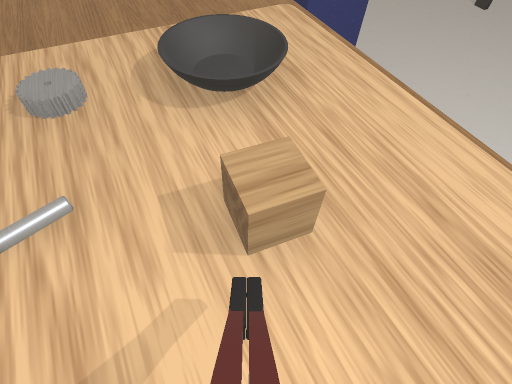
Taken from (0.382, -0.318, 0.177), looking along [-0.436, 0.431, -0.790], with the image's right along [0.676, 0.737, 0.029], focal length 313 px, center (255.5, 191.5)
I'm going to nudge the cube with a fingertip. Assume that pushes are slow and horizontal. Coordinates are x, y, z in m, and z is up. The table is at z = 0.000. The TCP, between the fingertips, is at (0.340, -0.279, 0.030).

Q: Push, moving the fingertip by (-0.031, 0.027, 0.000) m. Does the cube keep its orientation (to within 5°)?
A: No.

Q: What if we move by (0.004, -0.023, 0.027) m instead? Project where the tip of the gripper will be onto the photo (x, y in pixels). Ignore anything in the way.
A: (208, 301)

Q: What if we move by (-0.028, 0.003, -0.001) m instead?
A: (215, 243)

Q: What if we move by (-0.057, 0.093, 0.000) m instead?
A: (292, 137)

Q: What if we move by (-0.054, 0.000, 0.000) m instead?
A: (182, 213)

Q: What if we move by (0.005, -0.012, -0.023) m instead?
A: (236, 321)
